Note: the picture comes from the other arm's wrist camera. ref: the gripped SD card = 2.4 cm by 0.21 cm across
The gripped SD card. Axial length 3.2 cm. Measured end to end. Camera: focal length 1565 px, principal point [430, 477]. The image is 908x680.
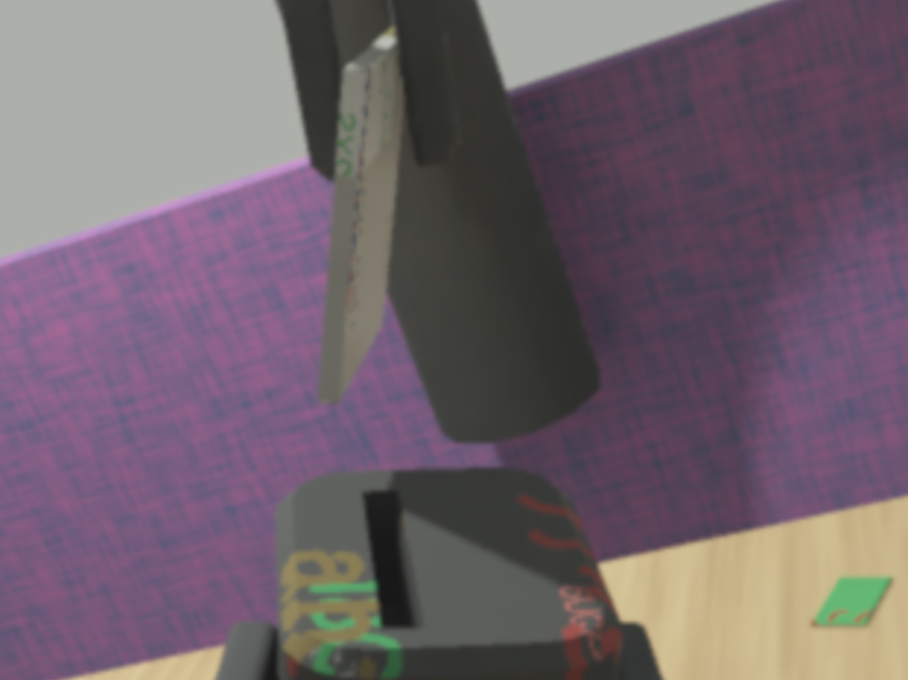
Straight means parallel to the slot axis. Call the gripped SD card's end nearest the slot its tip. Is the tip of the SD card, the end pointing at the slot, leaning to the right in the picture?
No

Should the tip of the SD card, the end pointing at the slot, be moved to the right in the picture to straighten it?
Yes

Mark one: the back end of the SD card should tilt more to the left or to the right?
left

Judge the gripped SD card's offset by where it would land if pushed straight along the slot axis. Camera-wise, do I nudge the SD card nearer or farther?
nearer

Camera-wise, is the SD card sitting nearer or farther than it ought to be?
farther

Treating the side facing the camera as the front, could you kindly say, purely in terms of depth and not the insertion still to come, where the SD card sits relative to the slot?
Behind it

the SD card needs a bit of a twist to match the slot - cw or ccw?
ccw

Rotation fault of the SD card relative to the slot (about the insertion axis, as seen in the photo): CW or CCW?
CW

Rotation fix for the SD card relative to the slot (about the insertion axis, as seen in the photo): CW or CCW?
CCW

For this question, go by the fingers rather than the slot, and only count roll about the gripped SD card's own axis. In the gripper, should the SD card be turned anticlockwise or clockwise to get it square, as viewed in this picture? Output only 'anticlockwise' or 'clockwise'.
anticlockwise

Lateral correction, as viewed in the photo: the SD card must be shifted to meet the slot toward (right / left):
Right

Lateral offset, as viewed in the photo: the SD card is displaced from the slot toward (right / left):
Left

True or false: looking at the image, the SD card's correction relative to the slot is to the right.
True
